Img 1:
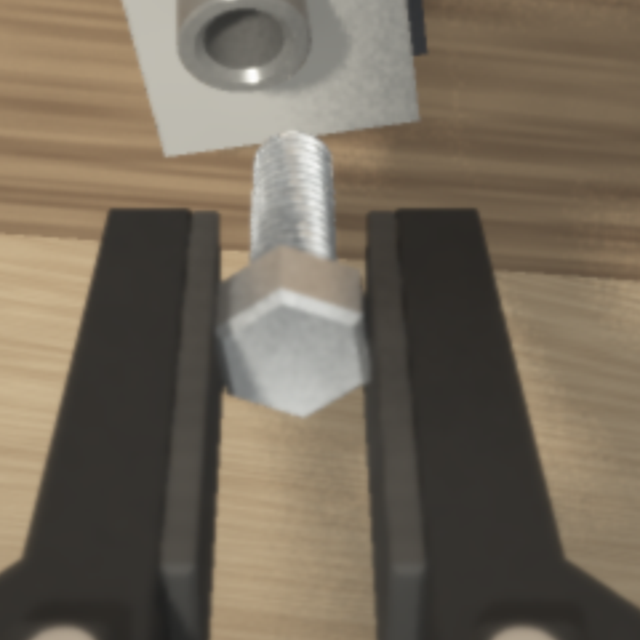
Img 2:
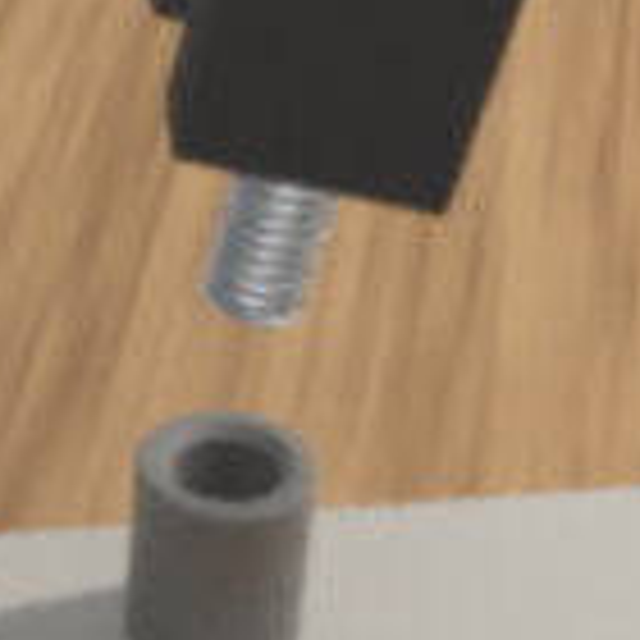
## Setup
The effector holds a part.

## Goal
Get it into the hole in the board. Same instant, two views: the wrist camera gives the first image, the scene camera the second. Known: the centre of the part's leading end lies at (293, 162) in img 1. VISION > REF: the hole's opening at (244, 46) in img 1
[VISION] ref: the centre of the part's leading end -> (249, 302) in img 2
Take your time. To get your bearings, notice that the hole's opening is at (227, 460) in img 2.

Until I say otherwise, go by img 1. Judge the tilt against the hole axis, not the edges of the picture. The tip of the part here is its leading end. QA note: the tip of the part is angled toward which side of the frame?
Right
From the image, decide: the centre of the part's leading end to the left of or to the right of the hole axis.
Right
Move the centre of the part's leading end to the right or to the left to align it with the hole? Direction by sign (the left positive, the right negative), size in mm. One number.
4.0
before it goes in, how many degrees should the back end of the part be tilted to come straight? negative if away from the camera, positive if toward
-12°
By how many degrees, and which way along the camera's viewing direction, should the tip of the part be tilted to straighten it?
12° toward the camera
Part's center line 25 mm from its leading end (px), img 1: (293, 329)
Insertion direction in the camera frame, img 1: [-0.07, -0.68, 0.73]
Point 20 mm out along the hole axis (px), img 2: (247, 243)
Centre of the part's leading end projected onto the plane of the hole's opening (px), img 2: (231, 491)
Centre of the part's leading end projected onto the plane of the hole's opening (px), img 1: (282, 44)
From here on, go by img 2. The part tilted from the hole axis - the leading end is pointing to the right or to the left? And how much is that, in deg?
Left, 11°
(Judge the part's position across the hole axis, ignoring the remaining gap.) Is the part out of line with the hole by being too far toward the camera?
Yes
